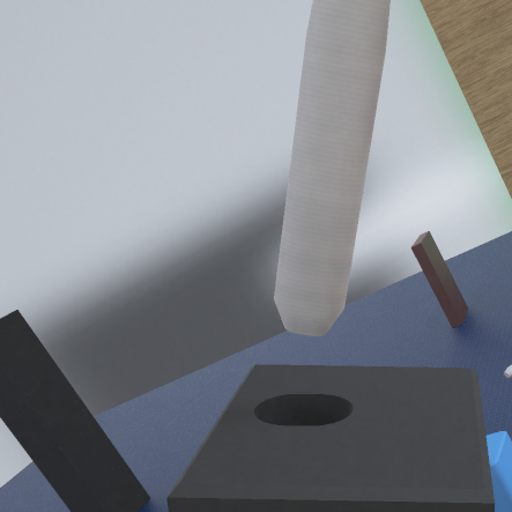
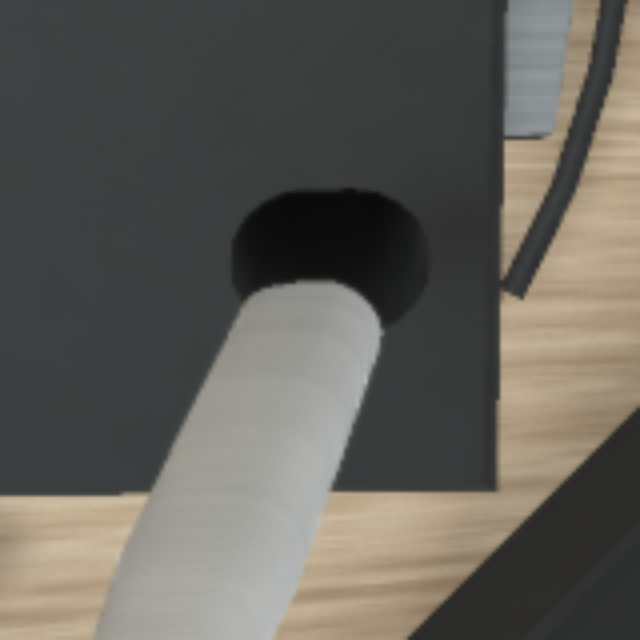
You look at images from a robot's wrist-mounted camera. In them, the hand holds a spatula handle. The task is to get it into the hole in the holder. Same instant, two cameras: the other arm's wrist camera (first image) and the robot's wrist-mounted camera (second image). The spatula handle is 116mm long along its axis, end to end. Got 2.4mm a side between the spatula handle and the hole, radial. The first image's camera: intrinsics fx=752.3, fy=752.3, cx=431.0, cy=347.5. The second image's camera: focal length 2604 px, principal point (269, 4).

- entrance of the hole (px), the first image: (304, 409)
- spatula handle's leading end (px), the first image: (305, 329)
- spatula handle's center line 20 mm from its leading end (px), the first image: (325, 188)
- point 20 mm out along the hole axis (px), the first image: (297, 278)
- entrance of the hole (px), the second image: (330, 262)
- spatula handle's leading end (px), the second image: (317, 309)
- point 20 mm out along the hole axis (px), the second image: (338, 386)
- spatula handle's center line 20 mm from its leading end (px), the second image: (265, 434)
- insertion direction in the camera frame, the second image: [0.00, -0.31, 0.95]
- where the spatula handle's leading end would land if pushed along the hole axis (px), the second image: (313, 232)
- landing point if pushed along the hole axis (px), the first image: (309, 416)

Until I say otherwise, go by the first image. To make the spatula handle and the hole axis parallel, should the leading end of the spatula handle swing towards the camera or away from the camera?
towards

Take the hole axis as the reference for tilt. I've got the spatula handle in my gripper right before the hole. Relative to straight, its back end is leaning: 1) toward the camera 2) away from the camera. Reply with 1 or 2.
1

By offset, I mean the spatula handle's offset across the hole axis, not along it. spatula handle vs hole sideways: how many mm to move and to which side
0.7 mm, left

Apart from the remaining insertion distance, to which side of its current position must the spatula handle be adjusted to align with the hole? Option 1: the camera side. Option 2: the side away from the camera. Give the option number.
2

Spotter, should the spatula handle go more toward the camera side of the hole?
No

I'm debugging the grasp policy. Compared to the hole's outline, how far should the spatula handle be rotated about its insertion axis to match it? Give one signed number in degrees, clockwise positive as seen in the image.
4°

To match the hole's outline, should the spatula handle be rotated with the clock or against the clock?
with

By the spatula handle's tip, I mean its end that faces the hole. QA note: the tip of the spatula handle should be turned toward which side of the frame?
Right

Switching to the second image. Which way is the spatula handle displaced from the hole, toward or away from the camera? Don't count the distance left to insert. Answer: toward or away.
toward

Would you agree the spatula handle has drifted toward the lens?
Yes
